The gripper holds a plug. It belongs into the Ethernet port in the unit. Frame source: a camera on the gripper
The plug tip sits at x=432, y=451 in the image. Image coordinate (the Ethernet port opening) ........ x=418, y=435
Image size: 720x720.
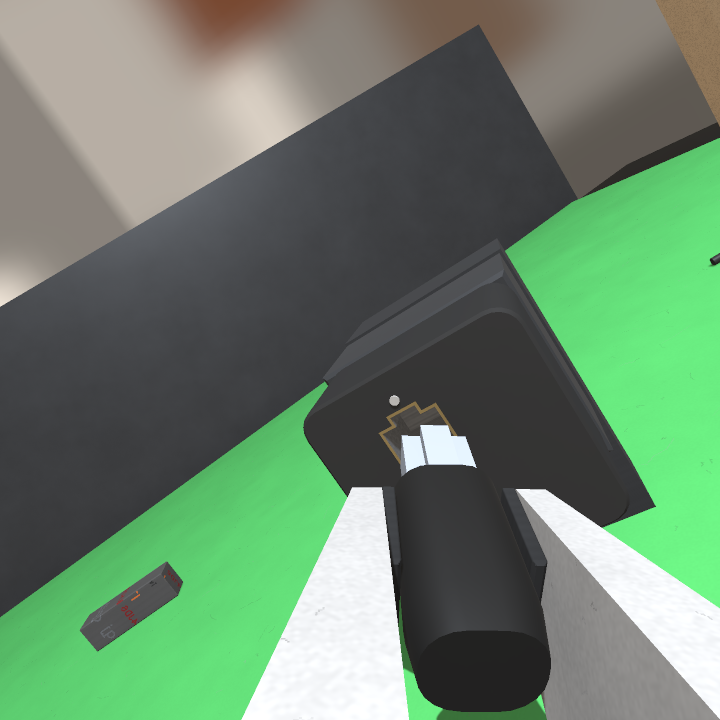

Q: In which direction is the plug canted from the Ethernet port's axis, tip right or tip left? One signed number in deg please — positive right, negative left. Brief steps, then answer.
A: Tip at x=432, y=451
30 mm back along its center line: x=458, y=565
If it were straight, that would be at x=414, y=555
The difference has a component of 45.7 px right
At about 7.62 px/mm, that's 45.7 / 7.62 = 6.0 mm
Its rear end leans asin(6.0 / 30) = 12° that way, so its tip points left
Answer: -12
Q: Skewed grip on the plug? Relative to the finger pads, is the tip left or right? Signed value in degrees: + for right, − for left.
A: 0
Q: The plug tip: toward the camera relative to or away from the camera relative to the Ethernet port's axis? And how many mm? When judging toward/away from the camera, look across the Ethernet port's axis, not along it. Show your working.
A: Tip at x=432, y=451, Ethernet port at x=418, y=435
Gap along the axis ≈ 7.8 mm
Pushed straight in, it lands at x=435, y=432
Its miss has a component of 6.1 px toward the camera
Scale that way ≈ 4.52 px/mm
Offset = 6.1 / 4.52 = 1.3 mm
Answer: 1.3 mm toward
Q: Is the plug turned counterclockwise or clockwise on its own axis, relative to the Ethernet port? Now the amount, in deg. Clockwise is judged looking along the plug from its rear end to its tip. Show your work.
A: Across its tip, its midline runs from x=401, y=450 to x=463, y=451
Matched to the Ethernet port, that would run from x=406, y=466 to x=459, y=435
So it's rolled about 35° clockwise
Answer: 35° clockwise
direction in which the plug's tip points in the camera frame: [0.01, -0.35, 0.94]
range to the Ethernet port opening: 11.1 cm
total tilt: 12°
